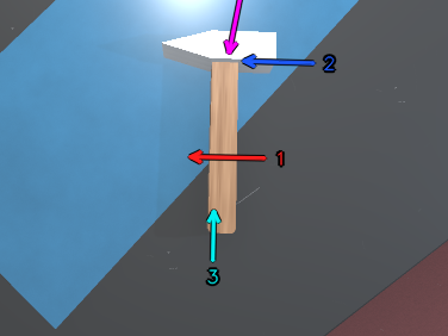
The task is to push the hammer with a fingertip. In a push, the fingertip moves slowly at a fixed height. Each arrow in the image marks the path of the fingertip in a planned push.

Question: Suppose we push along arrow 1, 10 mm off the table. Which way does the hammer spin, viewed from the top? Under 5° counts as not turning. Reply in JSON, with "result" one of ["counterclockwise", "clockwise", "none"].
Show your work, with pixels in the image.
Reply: The push goes from (264, 158) to (190, 156).
In the image, it goes mostly left.
The center of mass is at (228, 60).
The push's line passes below the center of mass.
Pushing left, below the center of mass, turns it clockwise.
Answer: {"result": "clockwise"}
